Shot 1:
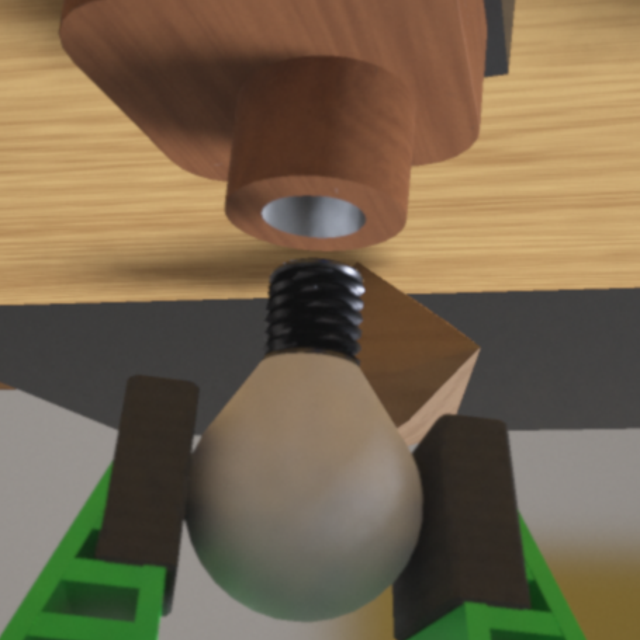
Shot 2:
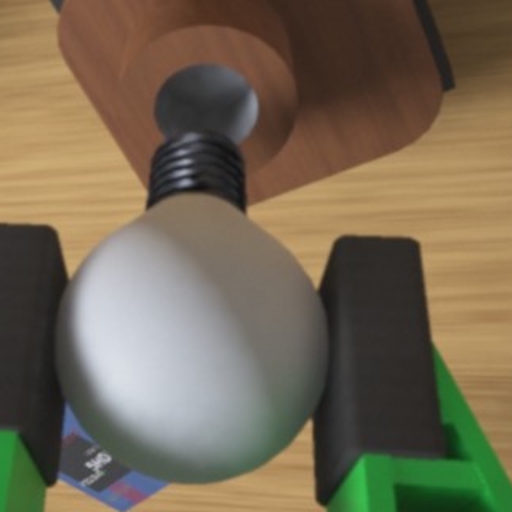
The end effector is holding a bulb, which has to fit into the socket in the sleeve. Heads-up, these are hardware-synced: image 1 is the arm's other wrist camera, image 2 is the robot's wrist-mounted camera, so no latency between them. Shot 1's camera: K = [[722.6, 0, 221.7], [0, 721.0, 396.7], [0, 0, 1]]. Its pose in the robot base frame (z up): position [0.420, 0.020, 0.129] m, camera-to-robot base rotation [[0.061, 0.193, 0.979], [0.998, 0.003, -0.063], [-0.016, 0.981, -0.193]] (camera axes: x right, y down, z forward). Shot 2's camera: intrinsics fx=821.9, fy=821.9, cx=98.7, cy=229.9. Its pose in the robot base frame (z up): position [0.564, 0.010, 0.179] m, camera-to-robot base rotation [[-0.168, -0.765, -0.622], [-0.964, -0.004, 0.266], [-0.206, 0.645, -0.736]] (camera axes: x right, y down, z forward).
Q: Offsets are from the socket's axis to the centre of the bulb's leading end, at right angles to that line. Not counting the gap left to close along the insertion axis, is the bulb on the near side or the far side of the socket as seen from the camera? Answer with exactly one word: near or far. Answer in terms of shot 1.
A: near
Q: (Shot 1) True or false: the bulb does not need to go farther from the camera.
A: False
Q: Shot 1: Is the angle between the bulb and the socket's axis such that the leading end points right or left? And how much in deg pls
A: 1 degree left
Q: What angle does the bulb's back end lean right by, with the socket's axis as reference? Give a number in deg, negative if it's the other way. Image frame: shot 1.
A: 1
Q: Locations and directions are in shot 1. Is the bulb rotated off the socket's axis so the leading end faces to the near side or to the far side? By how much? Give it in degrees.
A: 6 degrees to the far side
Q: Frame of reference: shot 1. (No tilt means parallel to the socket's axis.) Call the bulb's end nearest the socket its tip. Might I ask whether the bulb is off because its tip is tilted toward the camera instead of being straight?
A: No
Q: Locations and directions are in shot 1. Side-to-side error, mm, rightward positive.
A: 1.0 mm
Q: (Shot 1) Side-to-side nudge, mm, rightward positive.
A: -1.0 mm
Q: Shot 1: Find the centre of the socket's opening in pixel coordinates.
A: (313, 217)
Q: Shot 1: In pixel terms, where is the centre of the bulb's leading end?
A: (316, 277)
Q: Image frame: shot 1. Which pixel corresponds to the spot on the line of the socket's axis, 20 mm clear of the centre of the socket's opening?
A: (298, 368)
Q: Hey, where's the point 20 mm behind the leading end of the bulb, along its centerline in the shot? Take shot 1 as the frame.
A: (305, 434)
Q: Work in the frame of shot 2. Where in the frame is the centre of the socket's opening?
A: (205, 110)
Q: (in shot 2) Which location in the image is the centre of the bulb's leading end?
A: (198, 165)
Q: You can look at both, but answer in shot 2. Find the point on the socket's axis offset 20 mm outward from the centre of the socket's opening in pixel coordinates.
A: (202, 201)
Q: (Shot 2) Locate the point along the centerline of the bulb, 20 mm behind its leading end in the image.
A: (192, 286)
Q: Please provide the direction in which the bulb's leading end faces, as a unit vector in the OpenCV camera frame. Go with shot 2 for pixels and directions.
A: [0.12, -0.70, 0.71]
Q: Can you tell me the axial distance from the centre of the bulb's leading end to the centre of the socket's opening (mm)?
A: 8.8
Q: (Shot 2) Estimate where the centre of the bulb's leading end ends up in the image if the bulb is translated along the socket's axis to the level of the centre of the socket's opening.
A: (199, 128)
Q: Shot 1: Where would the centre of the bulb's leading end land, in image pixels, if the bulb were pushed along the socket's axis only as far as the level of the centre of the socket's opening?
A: (322, 210)
